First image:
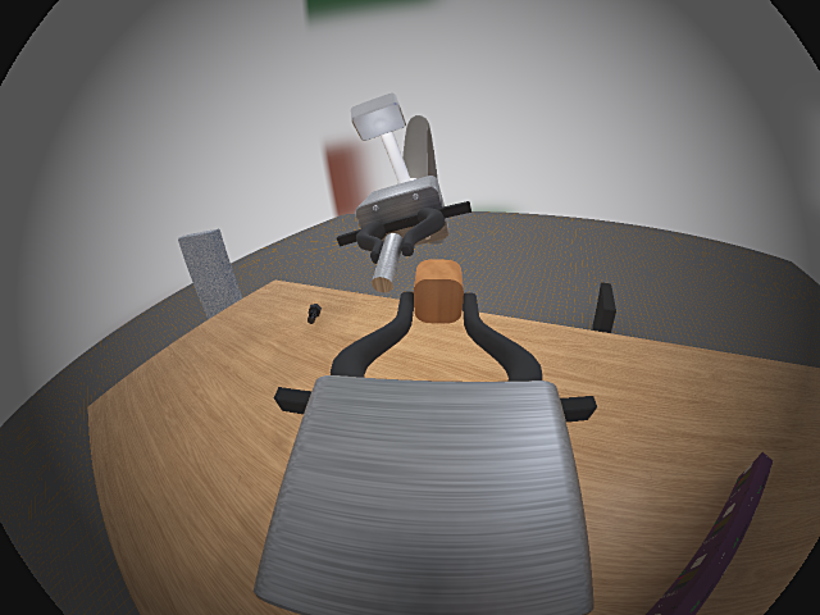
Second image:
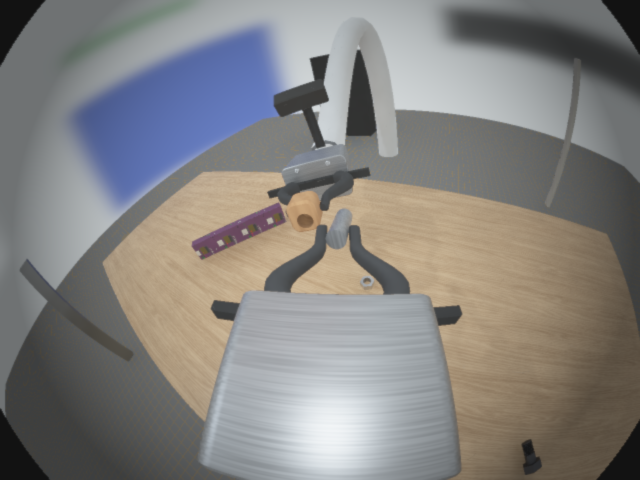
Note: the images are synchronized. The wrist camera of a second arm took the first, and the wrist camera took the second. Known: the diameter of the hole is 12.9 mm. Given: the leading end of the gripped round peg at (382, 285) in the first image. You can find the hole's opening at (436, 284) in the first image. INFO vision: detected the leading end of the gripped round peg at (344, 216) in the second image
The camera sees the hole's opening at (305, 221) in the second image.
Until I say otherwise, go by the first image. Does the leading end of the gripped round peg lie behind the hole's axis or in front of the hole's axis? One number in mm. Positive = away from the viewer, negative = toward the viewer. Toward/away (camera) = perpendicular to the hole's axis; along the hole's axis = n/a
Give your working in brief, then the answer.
The first image: tip at (382, 285), hole at (436, 284)
The second image: tip at (344, 216), hole at (305, 221)
Let g be the gap along the axis, d the offset away from the first image's camera, and s the offset to the right in the first image
s ≈ -29.5 mm
In the first image it looks -1.0 mm out along the axis: 0.56 g - 0.82 d - 0.14 s = -1.0
In the second image it looks -12.5 mm out along the axis: 0.53 g + 0.6 d + 0.59 s = -12.5
Solving: g = 1.2 mm, d = 7.1 mm
So: 7.1
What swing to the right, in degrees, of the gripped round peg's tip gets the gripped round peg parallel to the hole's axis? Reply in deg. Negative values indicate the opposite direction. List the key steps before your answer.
Tip at (382, 285)
30 mm back along its center line: (391, 251)
If it were straight, that would be at (389, 258)
The difference has a component of 0.6 px to the right
At about 1.57 px/mm, that's 0.6 / 1.57 = 0.4 mm
Its back end leans asin(0.4 / 30) = 1° that way, so its tip points to the left
So: 1
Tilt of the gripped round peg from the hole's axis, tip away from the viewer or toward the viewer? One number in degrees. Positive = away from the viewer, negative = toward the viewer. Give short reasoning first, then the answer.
Tip at (382, 285)
30 mm back along its center line: (391, 251)
If it were straight, that would be at (389, 258)
The difference has a component of 7.9 px toward the viewer
At about 1.37 px/mm, that's 7.9 / 1.37 = 5.8 mm
Its back end leans asin(5.8 / 30) = 11° that way, so its tip points away from the viewer
So: 11
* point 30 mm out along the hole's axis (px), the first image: (437, 257)
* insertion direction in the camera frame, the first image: [-0.08, 0.61, -0.79]
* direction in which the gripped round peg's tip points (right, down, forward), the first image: [-0.12, 0.75, -0.65]
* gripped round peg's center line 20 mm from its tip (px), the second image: (340, 226)
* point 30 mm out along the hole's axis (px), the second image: (297, 244)
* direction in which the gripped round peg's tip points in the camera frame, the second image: [0.20, -0.41, 0.89]
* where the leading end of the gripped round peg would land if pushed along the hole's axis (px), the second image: (344, 215)
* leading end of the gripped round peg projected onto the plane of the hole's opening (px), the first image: (381, 286)
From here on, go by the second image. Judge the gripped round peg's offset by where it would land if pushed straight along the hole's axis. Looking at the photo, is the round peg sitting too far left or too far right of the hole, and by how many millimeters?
Too far right, 28.1 mm
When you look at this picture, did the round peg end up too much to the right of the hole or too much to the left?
right
